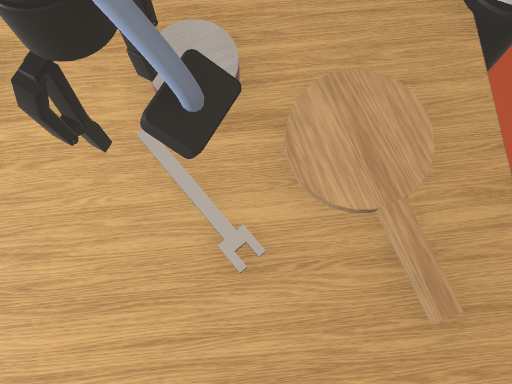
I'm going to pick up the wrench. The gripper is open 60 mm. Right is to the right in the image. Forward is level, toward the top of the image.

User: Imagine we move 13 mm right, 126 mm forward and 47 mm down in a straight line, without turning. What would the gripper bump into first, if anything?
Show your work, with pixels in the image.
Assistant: Path of the gripper's tip: (125, 107) to (159, 7)
Height above the table: 73 mm to 26 mm
Nothing is in the way.
Answer: Nothing
